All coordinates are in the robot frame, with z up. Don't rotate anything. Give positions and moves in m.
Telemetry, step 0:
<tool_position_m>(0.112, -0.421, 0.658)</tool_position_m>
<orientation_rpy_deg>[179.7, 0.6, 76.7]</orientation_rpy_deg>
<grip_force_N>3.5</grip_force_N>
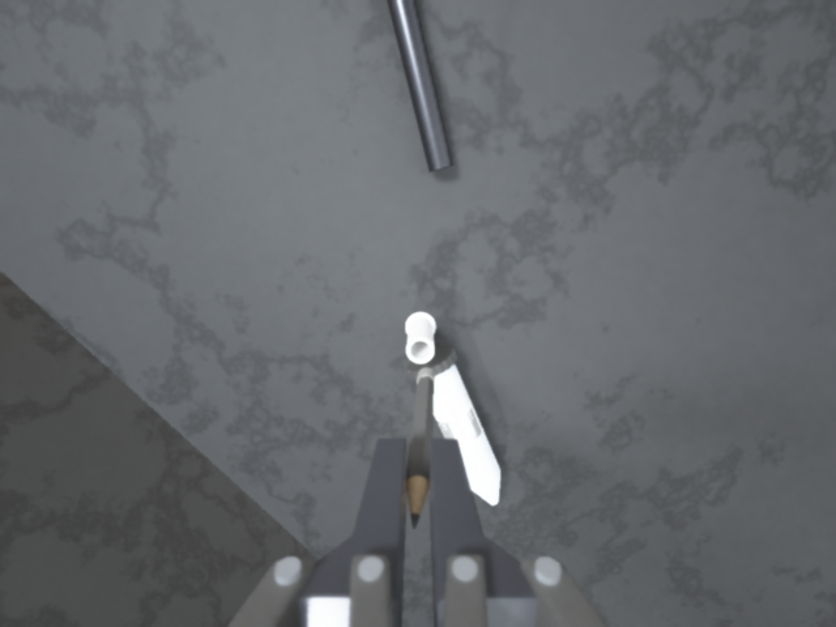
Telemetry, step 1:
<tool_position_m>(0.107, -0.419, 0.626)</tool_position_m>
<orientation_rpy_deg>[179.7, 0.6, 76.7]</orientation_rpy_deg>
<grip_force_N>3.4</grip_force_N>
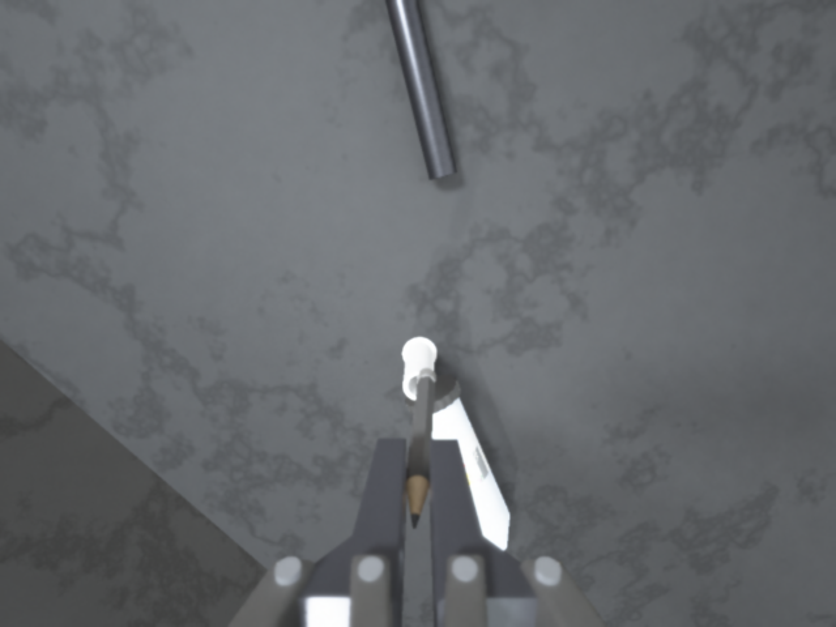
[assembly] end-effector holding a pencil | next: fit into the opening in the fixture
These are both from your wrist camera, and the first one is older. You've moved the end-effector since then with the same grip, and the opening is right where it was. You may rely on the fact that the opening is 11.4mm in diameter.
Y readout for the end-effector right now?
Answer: -0.419
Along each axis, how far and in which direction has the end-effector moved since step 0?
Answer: (-0.005, 0.002, -0.032)
